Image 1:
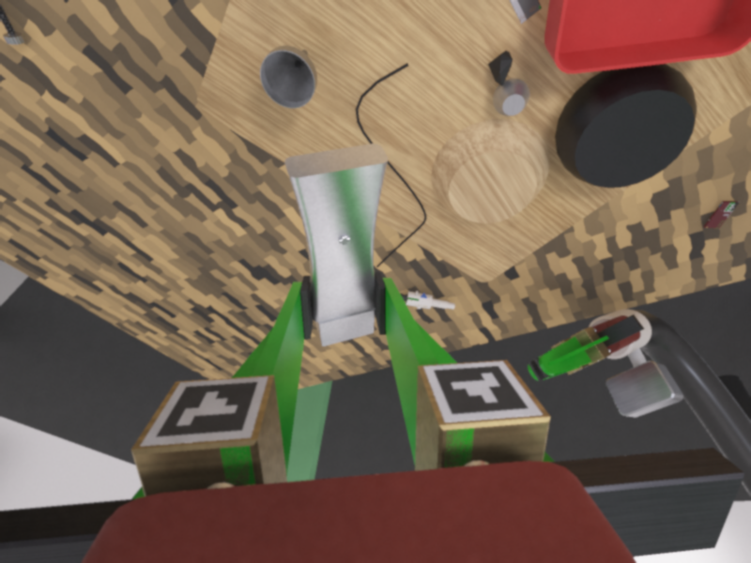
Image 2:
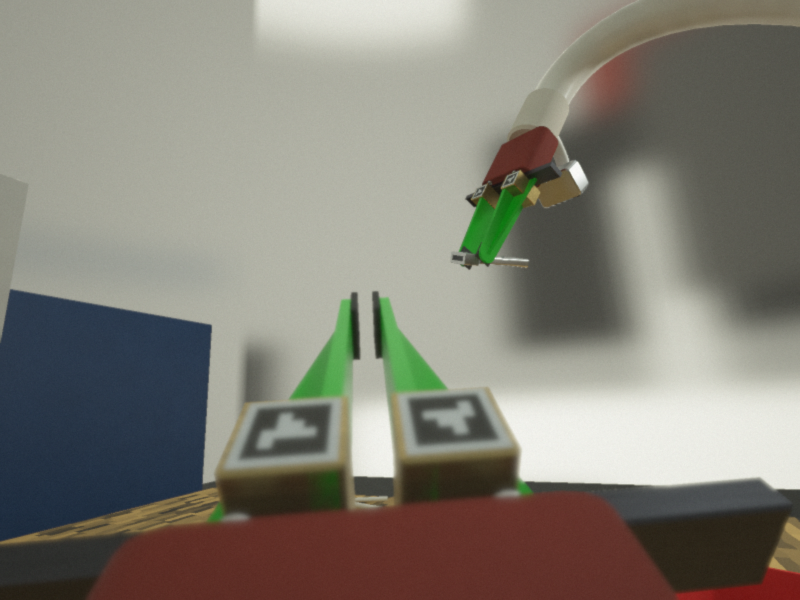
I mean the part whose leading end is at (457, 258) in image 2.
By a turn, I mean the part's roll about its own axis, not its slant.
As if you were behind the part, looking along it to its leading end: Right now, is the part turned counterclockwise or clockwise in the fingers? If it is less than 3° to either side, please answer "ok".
Counterclockwise
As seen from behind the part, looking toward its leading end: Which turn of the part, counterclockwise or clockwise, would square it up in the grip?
Clockwise
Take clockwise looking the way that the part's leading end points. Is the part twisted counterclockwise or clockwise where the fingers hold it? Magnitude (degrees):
Counterclockwise, 13°
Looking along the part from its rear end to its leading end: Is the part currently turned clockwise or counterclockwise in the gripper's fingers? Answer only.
Counterclockwise
